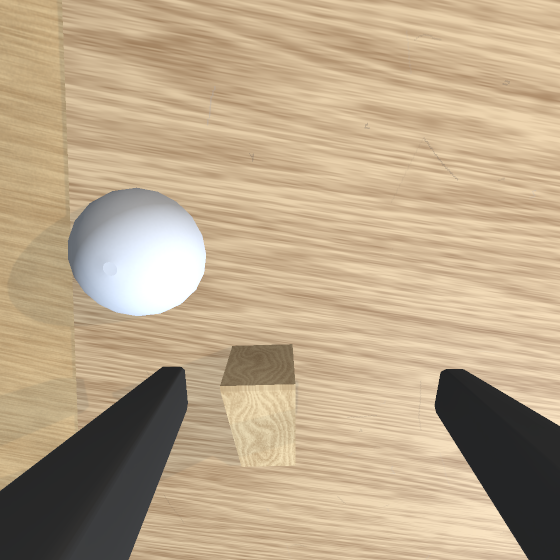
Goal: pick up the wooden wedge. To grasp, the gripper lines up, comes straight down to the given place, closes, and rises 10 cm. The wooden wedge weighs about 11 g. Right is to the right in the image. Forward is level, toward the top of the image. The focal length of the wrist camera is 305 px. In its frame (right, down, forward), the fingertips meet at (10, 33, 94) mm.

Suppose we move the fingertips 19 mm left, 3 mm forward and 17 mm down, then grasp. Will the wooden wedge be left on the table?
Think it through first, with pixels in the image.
Open fingertips: (147, 349) and (362, 351)
Their height above the table: 7 mm
Way in: clear.
The fingers overlap it by 18 mm from their tips.
Width at the pads: 23 mm
Once gripped, the pads press on it head-on.
Weight: about 11 g
Center of mass: (263, 405), 19 mm horizontally from the middle of where it's gripped
The pads can hold that.
Answer: No.

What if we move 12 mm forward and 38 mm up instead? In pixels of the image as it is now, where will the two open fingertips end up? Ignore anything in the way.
(115, 462) and (554, 466)
